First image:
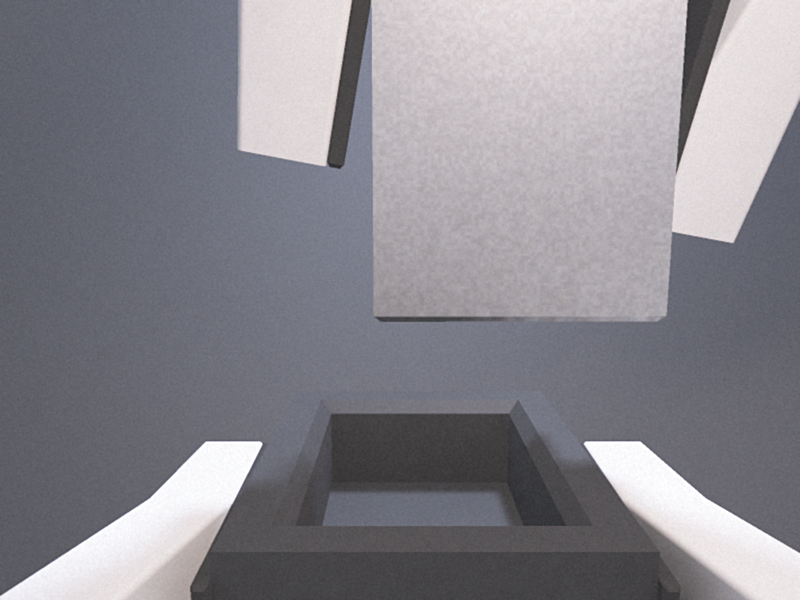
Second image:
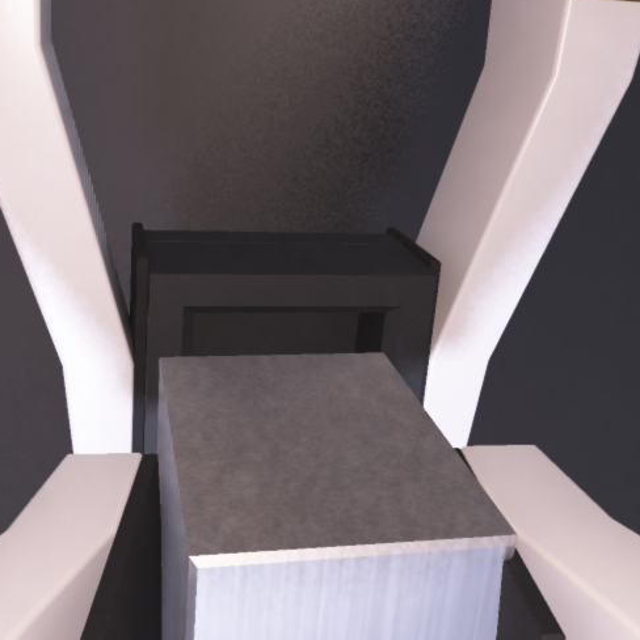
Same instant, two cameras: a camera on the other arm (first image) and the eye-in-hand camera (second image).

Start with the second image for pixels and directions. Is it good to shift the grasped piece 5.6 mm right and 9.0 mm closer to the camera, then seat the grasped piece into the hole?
Not yet. That move goes the wrong way. Shift the grasped piece 5.6 mm right and 9.0 mm farther from the camera. Then push it straight in.
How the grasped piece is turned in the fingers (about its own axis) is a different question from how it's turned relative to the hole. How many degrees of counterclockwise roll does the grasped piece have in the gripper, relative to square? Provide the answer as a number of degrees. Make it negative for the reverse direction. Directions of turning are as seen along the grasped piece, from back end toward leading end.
-5.0
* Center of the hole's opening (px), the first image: (424, 447)
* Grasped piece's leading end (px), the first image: (491, 294)
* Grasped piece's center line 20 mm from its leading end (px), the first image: (494, 140)
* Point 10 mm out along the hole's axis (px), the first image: (425, 382)
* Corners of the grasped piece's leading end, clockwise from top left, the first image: (385, 277), (560, 277), (656, 321), (380, 321)
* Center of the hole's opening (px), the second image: (284, 431)
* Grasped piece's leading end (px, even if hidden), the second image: (263, 482)
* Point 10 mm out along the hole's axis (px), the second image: (297, 464)
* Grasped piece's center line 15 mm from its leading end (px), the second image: (286, 552)
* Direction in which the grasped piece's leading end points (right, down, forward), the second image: [-0.18, -0.31, 0.93]
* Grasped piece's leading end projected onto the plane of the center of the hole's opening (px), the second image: (237, 399)
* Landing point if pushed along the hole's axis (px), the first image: (487, 465)
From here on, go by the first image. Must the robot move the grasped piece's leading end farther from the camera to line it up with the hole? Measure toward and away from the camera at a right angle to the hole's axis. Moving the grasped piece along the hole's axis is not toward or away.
Yes
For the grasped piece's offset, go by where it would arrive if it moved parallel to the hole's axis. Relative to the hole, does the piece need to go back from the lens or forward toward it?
Back from the lens, 5.6 mm.
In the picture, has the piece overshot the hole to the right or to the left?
It has overshot to the right.
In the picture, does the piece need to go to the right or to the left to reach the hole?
It needs to go to the left.
